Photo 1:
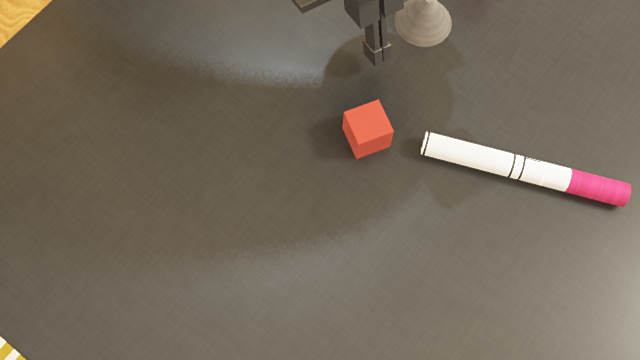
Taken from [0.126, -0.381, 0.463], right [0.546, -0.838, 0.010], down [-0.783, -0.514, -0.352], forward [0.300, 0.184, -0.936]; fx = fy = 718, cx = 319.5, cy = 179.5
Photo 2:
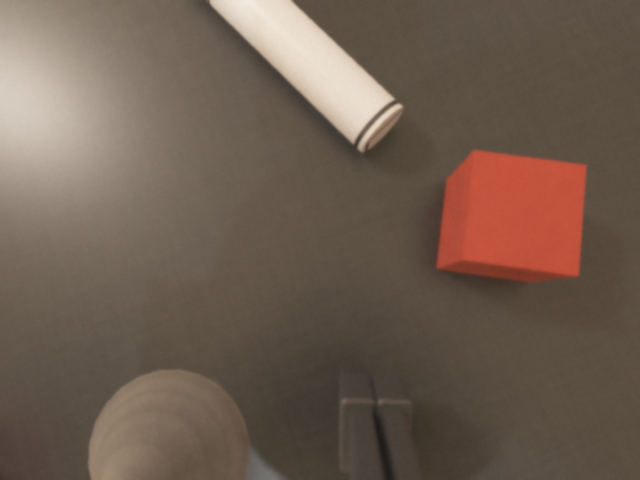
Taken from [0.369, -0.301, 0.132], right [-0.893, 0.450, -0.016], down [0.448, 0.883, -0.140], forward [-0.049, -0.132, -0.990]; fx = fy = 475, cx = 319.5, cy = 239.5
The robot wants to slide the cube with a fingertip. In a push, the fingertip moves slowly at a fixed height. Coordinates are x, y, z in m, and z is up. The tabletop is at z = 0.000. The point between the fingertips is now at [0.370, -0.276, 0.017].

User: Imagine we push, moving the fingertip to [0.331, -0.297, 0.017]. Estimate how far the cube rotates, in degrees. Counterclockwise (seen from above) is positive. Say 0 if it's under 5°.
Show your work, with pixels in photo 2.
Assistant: The push goes from [369, 405] to [475, 252].
In photo 2, it goes mostly up.
The center of mass is at [504, 222]. Projected to the push's height, it's at [511, 218].
The push's line passes left of the center of mass.
Pushing up, left of the center of mass, turns it clockwise.
Answer: -7

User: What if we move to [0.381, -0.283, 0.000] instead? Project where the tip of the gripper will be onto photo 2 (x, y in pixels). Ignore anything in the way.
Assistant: [318, 389]

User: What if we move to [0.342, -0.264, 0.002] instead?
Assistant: [481, 389]
